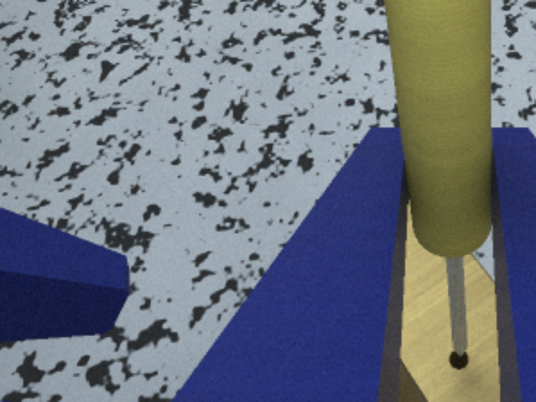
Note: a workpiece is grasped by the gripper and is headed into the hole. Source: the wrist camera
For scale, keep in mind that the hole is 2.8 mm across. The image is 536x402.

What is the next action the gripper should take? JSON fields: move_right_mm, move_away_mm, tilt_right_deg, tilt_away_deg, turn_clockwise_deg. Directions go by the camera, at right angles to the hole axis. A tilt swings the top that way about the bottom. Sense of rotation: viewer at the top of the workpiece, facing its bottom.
{"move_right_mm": -0.3, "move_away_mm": 0.1, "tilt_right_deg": 0, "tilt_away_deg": 0, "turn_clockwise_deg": 0}

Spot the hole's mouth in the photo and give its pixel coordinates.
[458, 359]

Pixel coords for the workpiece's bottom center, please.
[460, 355]

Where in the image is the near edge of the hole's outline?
[459, 369]

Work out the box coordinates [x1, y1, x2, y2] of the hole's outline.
[449, 349, 468, 369]

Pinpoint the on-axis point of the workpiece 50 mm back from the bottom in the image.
[446, 140]

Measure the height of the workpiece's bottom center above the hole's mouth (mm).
2 mm

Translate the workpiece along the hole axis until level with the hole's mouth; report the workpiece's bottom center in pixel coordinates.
[461, 360]
